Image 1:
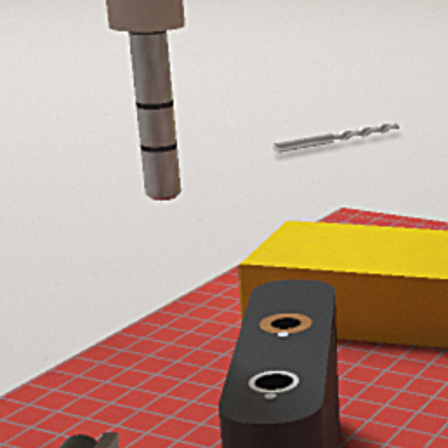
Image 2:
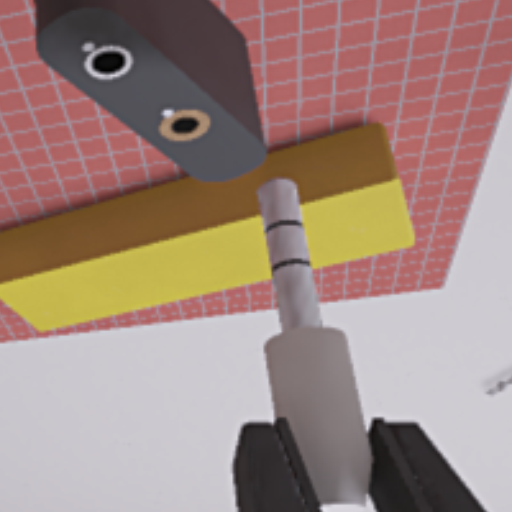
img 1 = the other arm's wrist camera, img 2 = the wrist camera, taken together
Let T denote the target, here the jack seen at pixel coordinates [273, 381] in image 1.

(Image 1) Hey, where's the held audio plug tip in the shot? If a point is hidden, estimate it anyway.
x=163, y=197

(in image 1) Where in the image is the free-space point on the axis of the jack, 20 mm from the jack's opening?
x=267, y=274

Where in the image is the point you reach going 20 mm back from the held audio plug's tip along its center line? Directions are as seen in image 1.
x=152, y=85

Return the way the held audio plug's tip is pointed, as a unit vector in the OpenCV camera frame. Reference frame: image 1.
[-0.01, 0.92, 0.38]

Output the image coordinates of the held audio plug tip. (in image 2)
x=275, y=185

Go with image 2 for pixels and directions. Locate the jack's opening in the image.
x=108, y=62

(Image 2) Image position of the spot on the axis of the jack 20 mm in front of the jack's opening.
x=115, y=148

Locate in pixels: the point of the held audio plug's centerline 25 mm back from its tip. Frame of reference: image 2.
x=299, y=314

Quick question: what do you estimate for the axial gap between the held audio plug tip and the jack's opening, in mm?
28.1

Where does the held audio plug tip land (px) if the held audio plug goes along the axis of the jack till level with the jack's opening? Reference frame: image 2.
x=253, y=61

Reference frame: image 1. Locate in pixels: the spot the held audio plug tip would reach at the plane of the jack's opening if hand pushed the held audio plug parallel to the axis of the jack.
x=177, y=340

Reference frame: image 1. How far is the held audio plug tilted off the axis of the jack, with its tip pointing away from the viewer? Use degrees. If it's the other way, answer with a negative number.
0

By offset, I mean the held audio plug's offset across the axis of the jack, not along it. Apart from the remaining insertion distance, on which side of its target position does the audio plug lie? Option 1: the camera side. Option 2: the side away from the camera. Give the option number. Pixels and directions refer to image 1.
2

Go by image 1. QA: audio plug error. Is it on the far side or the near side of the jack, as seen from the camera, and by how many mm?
Far side, 21.6 mm
